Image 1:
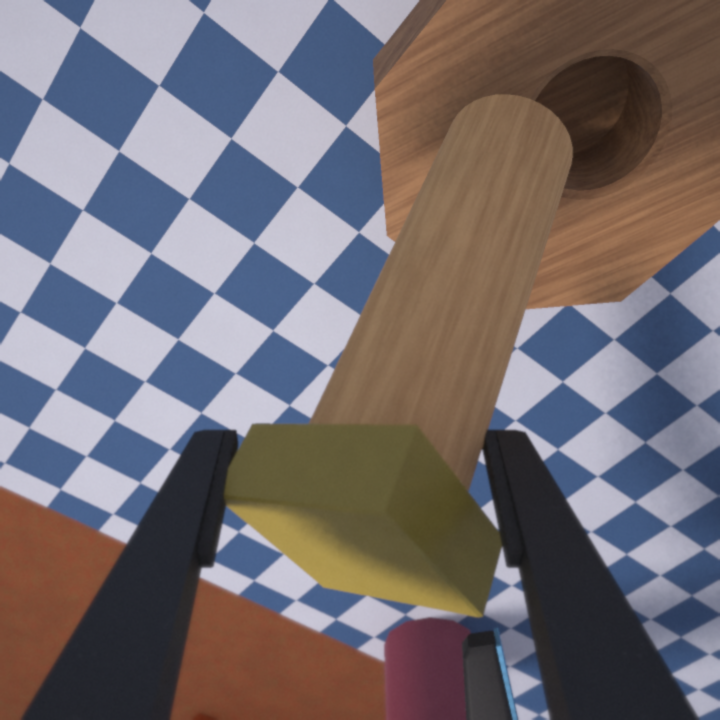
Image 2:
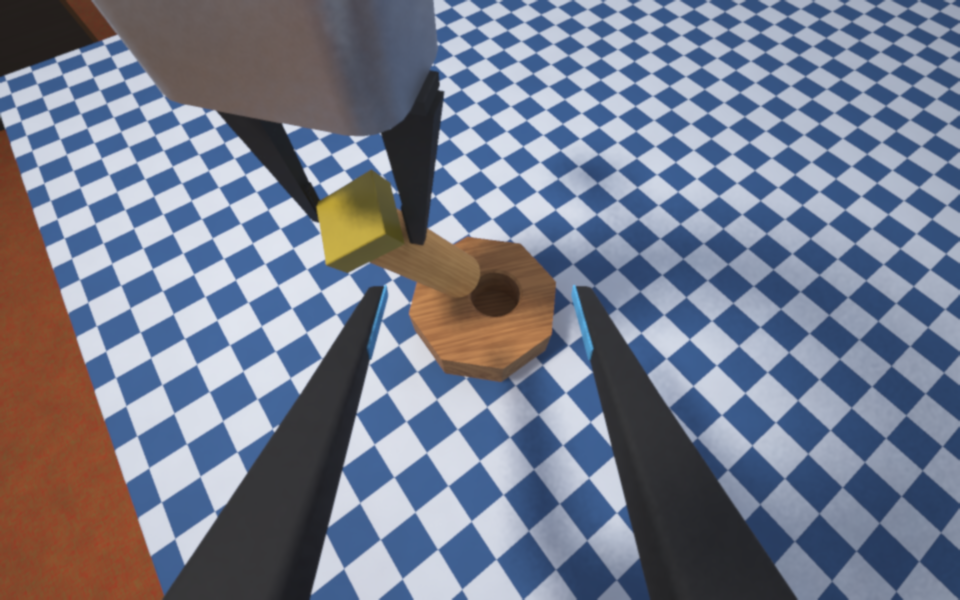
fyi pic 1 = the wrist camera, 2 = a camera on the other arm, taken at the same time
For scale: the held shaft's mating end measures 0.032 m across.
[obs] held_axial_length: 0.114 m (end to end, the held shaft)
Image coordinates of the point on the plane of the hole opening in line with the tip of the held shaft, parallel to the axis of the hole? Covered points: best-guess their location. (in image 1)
(501, 129)
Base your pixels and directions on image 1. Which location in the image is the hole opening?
(595, 129)
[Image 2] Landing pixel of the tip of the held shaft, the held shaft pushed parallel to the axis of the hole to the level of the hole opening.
(461, 285)
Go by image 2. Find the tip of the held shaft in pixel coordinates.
(460, 276)
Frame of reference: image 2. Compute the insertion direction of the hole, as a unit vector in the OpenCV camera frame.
[0.00, 0.45, 0.89]
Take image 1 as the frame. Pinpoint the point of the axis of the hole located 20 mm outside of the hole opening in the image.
(616, 154)
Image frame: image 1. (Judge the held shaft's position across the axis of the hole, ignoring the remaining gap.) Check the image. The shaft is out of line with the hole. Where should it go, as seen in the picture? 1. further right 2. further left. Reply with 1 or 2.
1
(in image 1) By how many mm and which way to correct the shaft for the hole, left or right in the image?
25.4 mm right
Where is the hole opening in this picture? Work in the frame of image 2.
(495, 292)
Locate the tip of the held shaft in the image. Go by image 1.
(510, 146)
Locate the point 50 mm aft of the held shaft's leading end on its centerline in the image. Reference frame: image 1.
(454, 286)
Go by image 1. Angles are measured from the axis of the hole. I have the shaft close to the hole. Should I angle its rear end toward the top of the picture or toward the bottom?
Top
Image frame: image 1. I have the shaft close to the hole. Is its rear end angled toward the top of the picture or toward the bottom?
Bottom
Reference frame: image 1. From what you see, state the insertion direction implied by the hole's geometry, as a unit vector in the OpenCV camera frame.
[0.00, -0.58, 0.81]
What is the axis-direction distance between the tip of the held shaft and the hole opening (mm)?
13.7 mm
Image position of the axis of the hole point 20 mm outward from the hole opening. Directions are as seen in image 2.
(495, 279)
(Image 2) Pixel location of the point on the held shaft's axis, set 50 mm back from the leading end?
(422, 255)
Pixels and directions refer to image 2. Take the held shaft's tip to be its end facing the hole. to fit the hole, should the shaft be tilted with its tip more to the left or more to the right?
left
